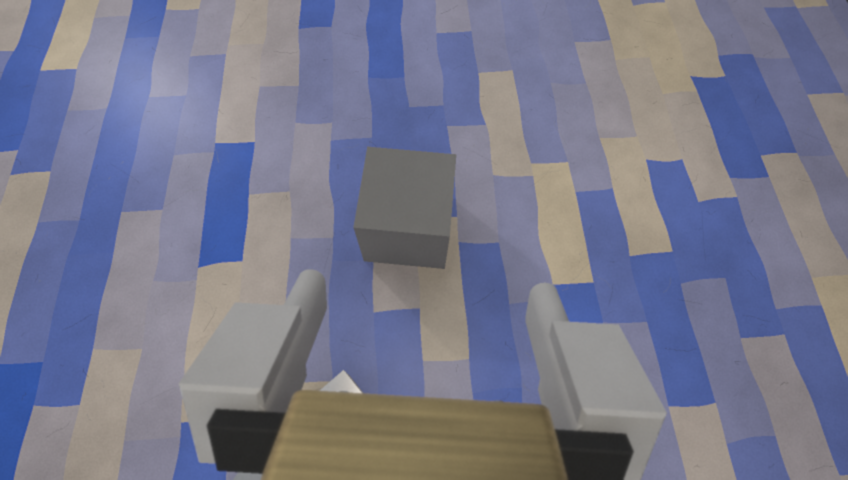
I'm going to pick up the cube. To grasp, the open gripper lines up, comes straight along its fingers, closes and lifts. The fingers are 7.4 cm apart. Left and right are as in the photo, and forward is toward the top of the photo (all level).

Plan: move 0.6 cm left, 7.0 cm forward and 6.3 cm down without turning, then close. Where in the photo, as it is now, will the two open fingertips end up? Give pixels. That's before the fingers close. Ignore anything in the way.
(346, 203) and (480, 211)

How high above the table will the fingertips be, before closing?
2.5 cm

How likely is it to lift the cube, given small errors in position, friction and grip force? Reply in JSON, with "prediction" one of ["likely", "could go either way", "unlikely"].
{"prediction": "likely"}

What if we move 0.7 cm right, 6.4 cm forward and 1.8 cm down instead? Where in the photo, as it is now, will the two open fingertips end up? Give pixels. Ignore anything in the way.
(360, 171) and (522, 180)

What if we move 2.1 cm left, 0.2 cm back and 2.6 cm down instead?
(287, 317) and (464, 327)

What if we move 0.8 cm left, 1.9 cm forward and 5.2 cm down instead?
(331, 286) and (483, 295)

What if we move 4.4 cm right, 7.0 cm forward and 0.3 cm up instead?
(443, 132) and (619, 141)

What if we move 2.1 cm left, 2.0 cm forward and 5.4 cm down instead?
(307, 285) and (457, 294)

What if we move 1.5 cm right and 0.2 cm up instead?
(366, 292) and (569, 304)

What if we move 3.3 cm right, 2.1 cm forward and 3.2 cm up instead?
(414, 204) and (644, 216)
